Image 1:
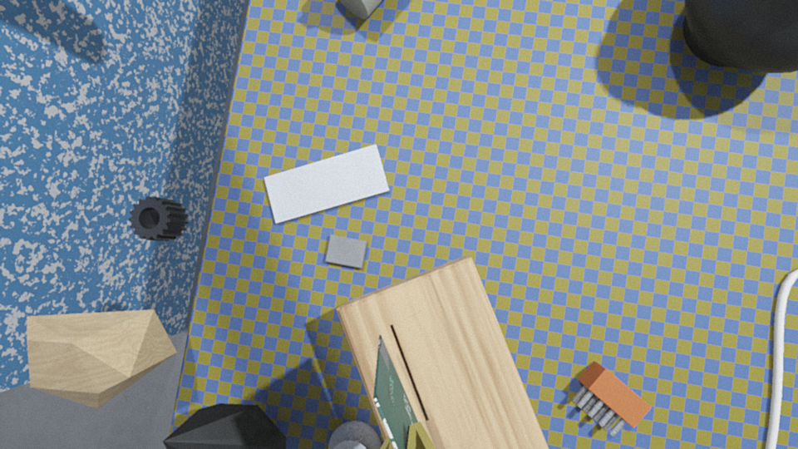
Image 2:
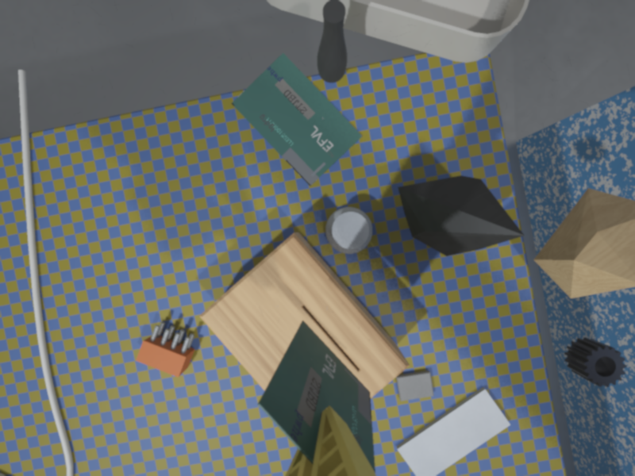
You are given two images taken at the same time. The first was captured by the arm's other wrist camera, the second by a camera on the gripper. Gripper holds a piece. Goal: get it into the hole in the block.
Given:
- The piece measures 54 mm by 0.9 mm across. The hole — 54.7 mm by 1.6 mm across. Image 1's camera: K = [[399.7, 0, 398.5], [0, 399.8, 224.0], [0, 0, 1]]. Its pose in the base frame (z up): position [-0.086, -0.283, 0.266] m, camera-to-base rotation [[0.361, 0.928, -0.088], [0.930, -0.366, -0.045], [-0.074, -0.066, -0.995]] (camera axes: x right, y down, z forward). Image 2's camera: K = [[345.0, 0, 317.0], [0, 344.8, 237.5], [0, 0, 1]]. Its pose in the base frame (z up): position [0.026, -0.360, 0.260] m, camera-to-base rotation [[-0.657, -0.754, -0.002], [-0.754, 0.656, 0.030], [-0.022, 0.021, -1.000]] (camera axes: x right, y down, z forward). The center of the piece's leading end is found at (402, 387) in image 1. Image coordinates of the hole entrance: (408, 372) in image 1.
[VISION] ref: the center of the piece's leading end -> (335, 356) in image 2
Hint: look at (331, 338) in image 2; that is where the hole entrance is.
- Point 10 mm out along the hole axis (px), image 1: (407, 378)
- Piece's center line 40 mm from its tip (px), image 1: (406, 421)
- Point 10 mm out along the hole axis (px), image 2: (331, 343)
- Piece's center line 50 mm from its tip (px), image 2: (328, 405)
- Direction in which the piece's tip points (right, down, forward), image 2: [0.12, -0.06, 0.99]
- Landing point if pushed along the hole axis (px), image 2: (334, 339)
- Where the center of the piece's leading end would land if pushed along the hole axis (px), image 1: (405, 369)
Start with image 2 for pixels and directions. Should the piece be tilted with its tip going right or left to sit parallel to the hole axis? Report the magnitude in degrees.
Left, 6°
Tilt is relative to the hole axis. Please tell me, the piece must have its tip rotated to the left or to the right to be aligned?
To the left.
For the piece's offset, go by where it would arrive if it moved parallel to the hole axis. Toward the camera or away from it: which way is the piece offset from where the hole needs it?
Away
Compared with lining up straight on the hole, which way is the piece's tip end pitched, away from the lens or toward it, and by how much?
Toward the lens, 2°
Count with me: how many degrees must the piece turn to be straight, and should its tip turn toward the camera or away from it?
2 degrees, away from the camera.
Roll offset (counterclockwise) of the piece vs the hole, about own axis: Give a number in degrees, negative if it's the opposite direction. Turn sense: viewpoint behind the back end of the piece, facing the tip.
+2
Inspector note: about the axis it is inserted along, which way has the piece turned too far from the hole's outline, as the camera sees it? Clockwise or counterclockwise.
counterclockwise
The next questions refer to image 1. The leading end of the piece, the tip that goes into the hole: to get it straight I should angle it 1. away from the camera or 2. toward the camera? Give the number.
2
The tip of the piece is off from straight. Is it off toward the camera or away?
away
